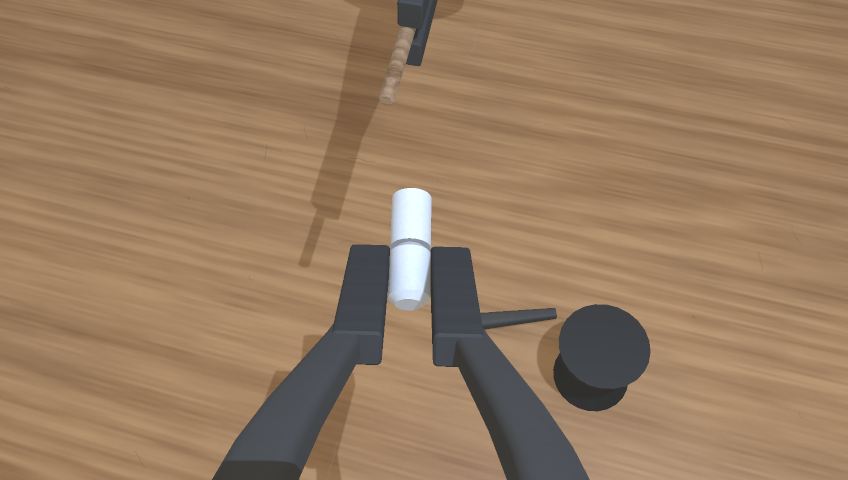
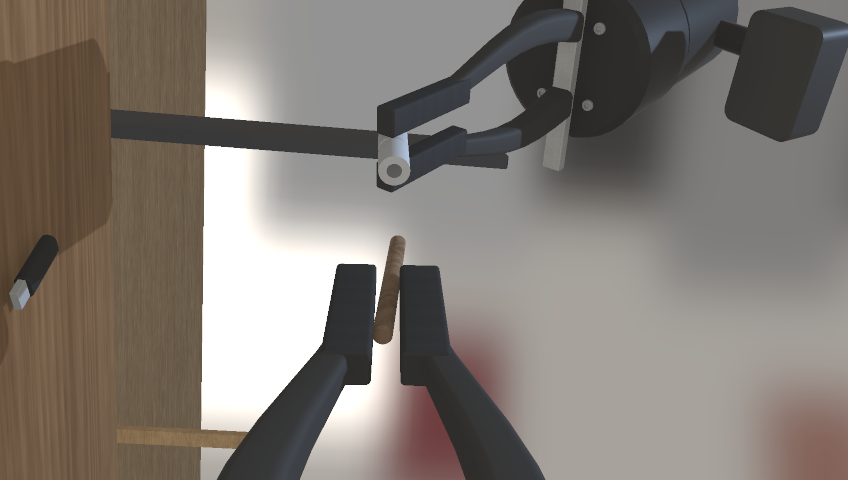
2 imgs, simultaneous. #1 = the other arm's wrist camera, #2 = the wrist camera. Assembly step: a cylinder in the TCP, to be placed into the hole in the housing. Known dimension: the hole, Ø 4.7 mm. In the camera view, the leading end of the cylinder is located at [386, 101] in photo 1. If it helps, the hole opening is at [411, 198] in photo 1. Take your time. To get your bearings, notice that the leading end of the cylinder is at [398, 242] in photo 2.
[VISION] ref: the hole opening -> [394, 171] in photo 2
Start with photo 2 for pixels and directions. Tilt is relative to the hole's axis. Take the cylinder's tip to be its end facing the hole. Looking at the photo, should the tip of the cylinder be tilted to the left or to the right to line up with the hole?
To the left.
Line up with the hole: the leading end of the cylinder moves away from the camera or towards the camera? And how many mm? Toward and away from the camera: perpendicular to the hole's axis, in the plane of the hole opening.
Towards, 7.6 mm
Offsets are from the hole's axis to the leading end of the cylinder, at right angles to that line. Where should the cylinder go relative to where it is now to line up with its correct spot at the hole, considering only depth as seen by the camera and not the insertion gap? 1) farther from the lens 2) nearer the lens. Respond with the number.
2
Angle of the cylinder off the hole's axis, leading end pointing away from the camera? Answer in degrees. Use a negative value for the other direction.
10
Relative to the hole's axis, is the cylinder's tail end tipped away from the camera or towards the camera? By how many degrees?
Towards, 10°
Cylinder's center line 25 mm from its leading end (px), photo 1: [405, 38]
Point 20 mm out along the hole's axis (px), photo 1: [413, 133]
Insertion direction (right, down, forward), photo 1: [-0.02, 0.88, -0.48]
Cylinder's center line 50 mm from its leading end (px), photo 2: [384, 322]
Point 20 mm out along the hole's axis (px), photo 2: [395, 201]
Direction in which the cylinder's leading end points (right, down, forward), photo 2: [0.03, -0.34, 0.94]
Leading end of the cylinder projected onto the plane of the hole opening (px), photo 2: [395, 193]
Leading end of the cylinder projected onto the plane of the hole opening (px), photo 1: [381, 196]
